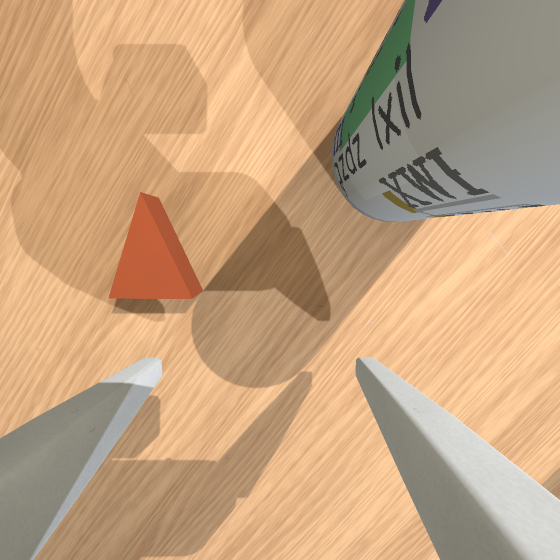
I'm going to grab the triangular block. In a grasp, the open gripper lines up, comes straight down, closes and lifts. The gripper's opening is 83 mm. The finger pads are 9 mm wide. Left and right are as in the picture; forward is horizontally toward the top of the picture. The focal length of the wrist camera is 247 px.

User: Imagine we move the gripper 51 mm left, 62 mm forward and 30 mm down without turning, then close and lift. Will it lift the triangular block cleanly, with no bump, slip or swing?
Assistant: Yes

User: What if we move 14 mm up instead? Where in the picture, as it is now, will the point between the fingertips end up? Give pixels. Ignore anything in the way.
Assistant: [255, 386]

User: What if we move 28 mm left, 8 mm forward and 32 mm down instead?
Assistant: [212, 322]

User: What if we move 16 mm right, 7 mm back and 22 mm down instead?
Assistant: [293, 355]
